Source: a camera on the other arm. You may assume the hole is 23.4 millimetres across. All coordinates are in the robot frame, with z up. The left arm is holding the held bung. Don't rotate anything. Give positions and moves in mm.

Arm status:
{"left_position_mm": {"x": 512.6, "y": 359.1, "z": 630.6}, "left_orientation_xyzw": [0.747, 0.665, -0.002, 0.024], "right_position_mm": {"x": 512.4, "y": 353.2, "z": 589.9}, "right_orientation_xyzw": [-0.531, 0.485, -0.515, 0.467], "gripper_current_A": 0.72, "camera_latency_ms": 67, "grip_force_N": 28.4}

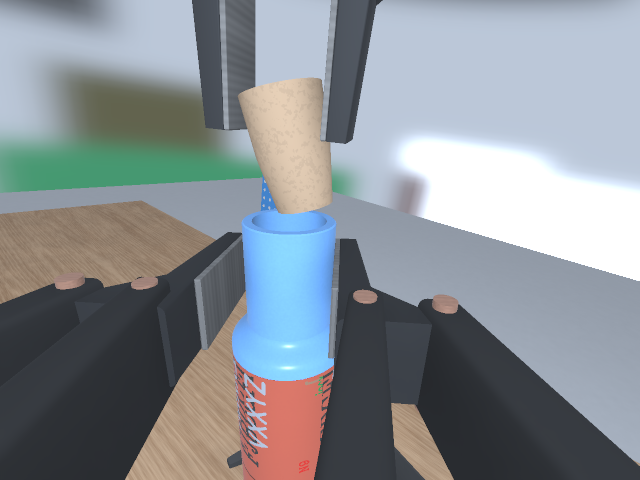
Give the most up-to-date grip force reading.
28.4 N

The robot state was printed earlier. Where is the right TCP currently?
{"x": 512.4, "y": 353.2, "z": 589.9}
